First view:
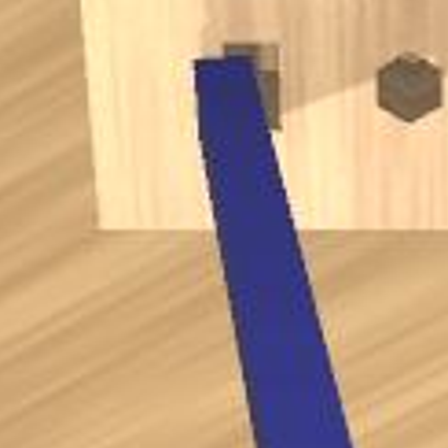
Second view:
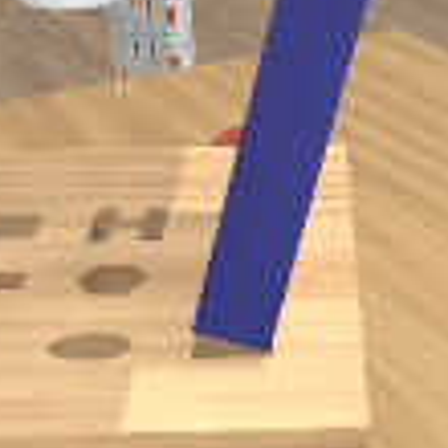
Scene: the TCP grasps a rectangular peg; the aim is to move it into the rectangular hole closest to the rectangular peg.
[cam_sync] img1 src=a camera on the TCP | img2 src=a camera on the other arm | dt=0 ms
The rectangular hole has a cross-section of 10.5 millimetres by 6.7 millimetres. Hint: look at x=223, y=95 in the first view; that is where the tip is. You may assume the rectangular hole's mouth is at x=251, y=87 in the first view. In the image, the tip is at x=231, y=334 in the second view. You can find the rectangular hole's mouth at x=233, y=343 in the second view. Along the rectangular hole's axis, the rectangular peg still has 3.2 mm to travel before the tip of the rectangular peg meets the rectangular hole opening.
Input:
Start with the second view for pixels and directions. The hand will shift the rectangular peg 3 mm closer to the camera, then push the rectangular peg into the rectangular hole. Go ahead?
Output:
No. That move goes the wrong way. Swing the rectangular peg's rear end 18° left and 12° closer to the camera, pivoting on its tip. Move the rectangular peg 3 mm farther from the camera. Then guide it straight in.
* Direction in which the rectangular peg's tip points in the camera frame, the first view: [-0.23, -0.58, 0.78]
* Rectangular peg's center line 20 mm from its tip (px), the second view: x=270, y=187
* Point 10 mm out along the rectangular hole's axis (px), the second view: x=228, y=278
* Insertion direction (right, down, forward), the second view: [0.01, 0.86, 0.52]
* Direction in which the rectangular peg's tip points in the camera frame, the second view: [-0.27, 0.92, 0.28]
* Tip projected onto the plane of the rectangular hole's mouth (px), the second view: x=232, y=355
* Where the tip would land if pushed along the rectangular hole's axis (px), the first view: x=227, y=89
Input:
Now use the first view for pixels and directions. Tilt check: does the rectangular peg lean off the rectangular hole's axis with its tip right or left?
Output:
Left
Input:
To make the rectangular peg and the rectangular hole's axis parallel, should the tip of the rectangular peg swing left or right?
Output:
Right
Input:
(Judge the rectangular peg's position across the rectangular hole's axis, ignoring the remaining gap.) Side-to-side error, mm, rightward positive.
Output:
-3 mm
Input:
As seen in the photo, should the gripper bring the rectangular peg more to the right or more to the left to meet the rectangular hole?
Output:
It should bring it more to the right.
